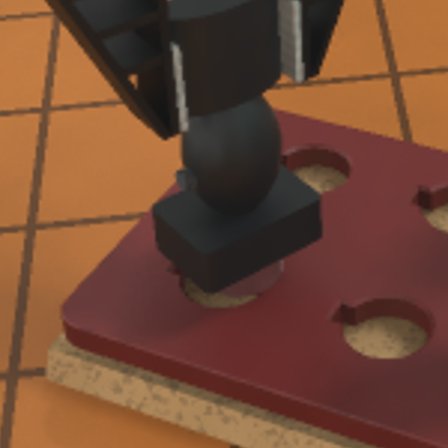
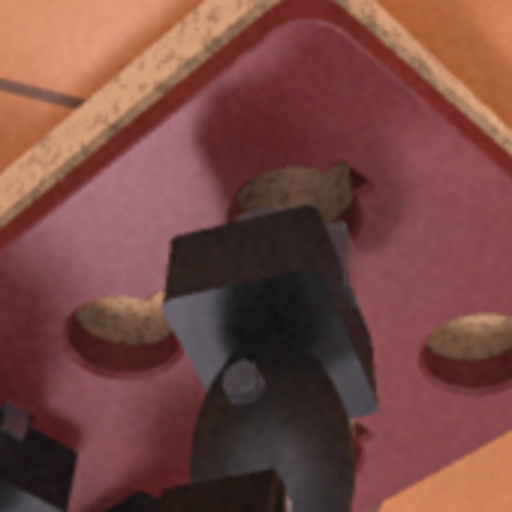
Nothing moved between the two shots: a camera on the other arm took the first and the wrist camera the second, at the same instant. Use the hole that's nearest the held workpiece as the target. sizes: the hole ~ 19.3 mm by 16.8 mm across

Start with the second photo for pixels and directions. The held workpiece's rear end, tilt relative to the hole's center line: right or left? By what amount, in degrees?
0°
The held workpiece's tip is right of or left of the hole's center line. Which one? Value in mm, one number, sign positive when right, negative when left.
-3
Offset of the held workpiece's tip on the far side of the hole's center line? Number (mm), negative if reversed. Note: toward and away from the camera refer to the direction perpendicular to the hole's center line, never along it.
3
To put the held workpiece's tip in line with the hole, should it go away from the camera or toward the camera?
toward
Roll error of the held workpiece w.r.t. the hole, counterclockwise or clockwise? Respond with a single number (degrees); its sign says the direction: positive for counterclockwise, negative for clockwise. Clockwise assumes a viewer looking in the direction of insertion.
-27
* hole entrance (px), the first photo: (225, 276)
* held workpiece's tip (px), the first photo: (242, 271)
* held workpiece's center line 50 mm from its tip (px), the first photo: (223, 54)
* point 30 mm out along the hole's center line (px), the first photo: (213, 153)
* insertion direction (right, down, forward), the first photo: [0.01, 0.82, 0.57]
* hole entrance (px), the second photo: (295, 218)
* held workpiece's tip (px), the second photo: (275, 247)
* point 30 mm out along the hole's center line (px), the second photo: (297, 423)
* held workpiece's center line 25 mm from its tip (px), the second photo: (273, 418)
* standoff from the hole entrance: 2 mm
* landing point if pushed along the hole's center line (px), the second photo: (275, 233)
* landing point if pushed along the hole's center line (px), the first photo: (243, 280)
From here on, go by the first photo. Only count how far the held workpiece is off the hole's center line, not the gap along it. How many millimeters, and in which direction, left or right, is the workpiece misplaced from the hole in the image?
3 mm, right
